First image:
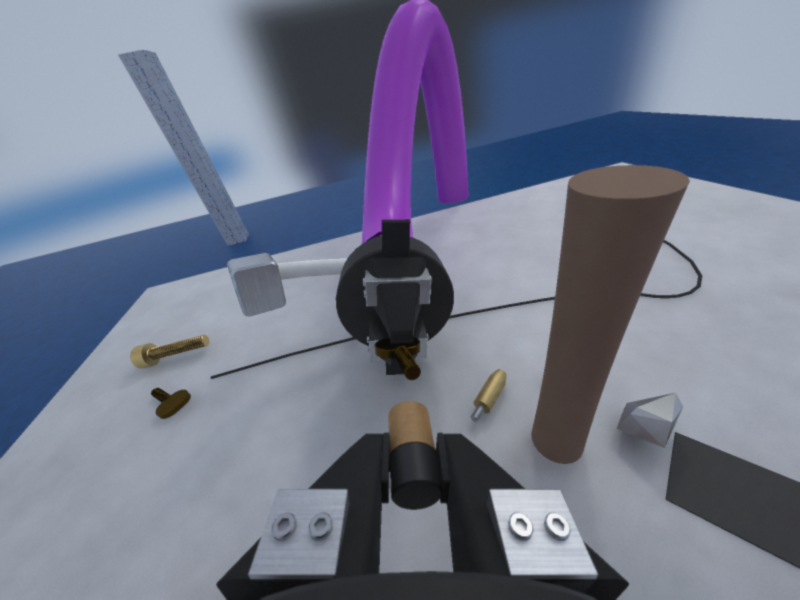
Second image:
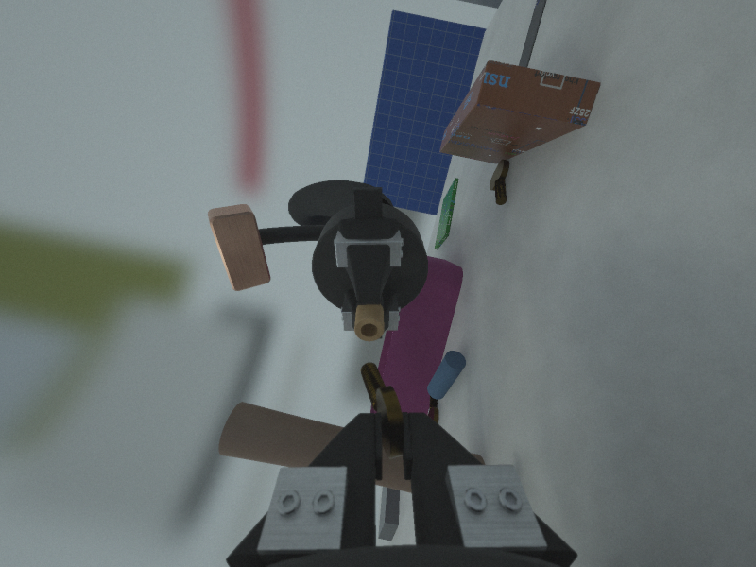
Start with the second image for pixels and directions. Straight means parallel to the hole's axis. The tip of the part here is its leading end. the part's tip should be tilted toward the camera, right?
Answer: yes

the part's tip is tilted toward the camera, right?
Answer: no

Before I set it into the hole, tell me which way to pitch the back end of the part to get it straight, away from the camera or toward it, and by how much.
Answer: Away from the camera by 11°

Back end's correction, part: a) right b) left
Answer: b

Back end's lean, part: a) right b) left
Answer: a

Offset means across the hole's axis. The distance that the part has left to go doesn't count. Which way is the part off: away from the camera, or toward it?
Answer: away

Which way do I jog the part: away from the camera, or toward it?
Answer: toward
